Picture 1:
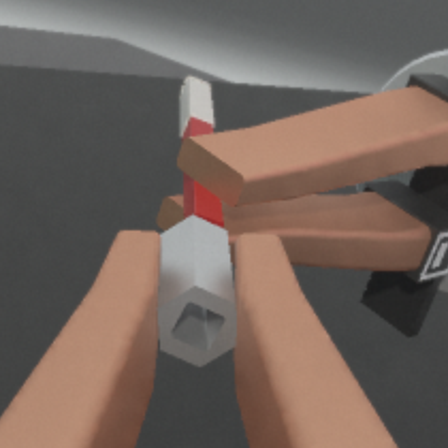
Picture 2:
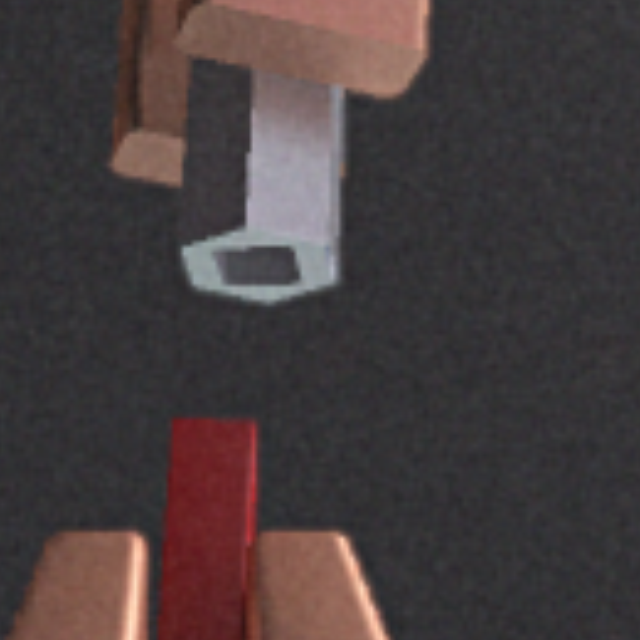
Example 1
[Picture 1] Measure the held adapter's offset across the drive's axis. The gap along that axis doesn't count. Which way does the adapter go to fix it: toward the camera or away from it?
Away from the camera, 4 mm.
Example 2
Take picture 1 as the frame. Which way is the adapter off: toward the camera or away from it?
Toward the camera, 4 mm.
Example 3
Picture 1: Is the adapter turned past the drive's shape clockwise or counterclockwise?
clockwise
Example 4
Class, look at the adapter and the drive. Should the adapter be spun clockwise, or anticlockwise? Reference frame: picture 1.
anticlockwise
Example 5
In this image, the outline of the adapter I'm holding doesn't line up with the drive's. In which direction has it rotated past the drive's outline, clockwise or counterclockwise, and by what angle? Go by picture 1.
Clockwise, 5°.
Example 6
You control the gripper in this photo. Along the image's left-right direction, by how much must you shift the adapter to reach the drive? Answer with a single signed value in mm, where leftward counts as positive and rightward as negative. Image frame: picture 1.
-2 mm
